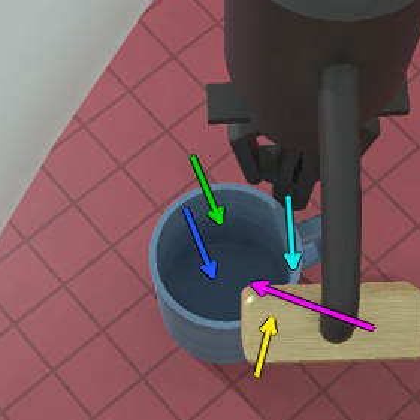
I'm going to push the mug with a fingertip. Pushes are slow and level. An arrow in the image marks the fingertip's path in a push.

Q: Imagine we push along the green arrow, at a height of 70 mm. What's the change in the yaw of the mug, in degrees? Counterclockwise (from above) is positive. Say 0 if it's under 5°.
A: 0
